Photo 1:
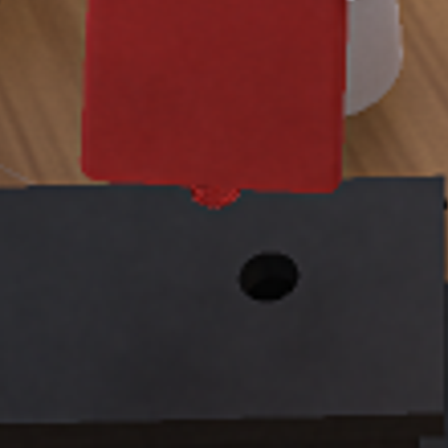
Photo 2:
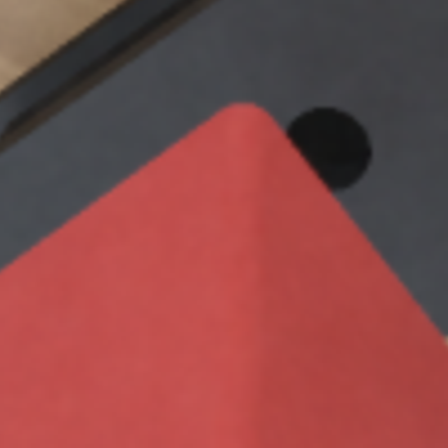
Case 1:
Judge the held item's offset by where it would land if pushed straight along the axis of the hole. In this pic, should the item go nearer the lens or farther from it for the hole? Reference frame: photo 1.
Nearer

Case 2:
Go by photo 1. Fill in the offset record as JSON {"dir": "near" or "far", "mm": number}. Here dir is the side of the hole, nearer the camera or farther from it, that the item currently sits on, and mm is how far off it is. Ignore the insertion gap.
{"dir": "far", "mm": 5.0}

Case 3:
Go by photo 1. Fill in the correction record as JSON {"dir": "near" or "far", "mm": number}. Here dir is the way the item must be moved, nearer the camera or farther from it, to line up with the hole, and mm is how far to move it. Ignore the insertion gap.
{"dir": "near", "mm": 5.0}

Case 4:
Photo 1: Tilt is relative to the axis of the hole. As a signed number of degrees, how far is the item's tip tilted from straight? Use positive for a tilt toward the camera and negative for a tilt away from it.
-8°

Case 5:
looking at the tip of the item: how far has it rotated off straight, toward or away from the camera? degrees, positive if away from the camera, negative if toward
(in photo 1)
+8°

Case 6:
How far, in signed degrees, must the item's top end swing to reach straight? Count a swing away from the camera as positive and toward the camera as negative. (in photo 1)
+8°

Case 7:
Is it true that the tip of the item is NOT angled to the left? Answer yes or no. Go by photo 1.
no

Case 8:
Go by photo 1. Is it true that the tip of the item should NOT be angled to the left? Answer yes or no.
yes

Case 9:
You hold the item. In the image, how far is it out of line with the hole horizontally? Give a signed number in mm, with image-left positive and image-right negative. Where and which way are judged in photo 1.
+4.1 mm

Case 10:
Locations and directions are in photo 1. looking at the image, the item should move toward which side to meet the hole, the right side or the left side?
the right side

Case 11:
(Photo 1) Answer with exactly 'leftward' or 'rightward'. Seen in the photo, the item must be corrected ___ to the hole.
rightward
